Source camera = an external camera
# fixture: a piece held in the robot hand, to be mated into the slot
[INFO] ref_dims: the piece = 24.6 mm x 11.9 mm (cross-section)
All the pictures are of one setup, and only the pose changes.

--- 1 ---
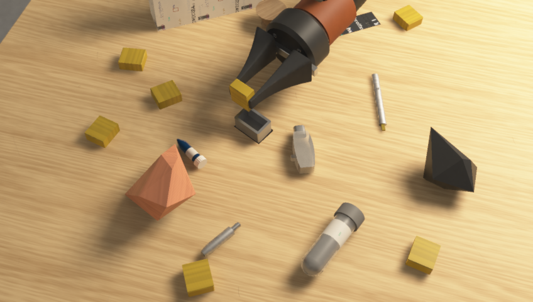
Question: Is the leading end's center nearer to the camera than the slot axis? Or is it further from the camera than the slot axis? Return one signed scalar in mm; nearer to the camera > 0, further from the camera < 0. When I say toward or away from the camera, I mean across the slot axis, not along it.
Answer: -16.8

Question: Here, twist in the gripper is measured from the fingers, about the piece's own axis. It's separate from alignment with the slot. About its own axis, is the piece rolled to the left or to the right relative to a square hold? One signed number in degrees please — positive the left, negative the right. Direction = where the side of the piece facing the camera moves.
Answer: 0

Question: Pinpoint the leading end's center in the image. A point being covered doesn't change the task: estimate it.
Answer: (243, 102)

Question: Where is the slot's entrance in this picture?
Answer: (252, 119)

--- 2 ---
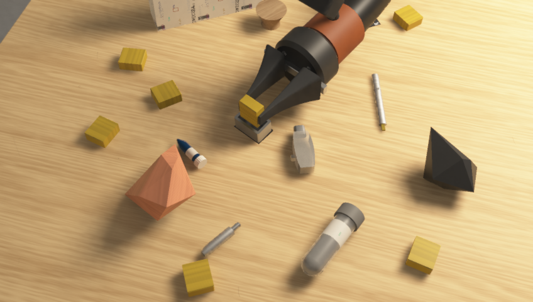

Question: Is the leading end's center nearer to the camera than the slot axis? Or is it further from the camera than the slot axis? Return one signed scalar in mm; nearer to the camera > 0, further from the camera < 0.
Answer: 0.0

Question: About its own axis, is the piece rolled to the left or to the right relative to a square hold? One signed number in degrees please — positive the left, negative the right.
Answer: 0

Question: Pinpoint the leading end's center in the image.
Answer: (252, 118)

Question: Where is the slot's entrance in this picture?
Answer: (252, 119)

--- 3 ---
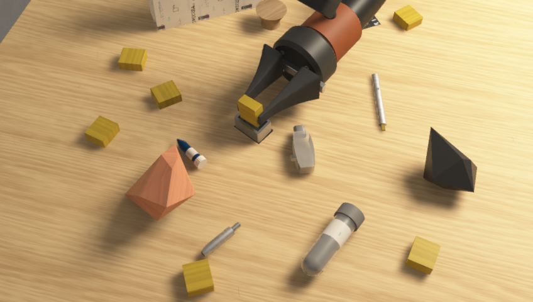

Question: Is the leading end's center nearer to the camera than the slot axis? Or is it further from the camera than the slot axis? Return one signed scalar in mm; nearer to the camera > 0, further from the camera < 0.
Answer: 0.5

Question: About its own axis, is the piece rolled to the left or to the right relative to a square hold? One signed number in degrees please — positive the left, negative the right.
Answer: 0

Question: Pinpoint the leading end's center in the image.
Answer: (252, 119)

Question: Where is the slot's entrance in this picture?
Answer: (252, 119)

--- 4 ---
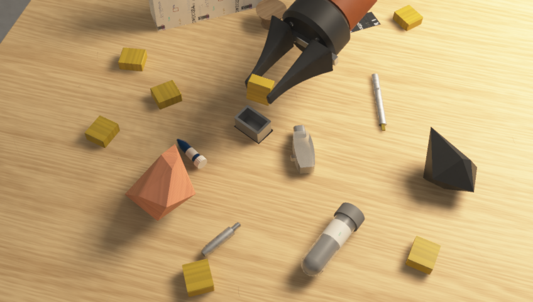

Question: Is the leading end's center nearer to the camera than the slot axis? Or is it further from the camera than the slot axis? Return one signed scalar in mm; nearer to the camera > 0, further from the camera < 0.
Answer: -3.2

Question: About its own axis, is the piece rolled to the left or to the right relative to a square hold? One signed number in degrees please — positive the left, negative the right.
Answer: -21

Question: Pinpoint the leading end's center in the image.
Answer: (259, 98)

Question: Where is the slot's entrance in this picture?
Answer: (252, 119)

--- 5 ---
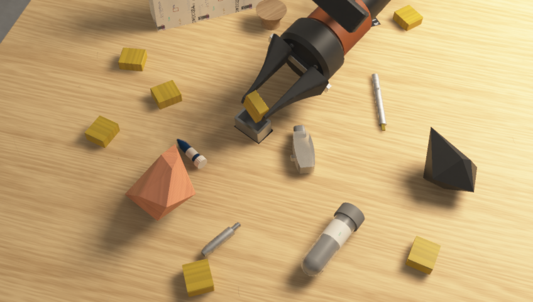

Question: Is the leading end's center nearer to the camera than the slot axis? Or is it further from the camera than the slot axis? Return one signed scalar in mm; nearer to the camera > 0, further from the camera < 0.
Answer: -1.8

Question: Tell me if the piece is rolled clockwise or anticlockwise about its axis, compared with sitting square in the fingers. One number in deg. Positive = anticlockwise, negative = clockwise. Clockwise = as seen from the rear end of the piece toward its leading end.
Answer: -13

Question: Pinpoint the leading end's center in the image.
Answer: (253, 111)

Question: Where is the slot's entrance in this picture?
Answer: (252, 119)
